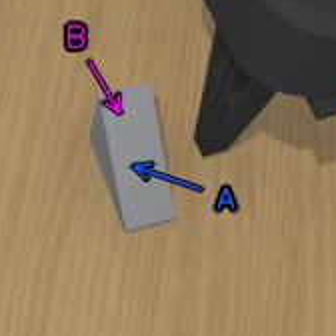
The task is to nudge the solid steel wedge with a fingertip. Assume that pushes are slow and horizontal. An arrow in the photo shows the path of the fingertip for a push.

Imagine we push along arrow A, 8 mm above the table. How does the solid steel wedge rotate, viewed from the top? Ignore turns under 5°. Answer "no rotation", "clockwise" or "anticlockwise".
clockwise
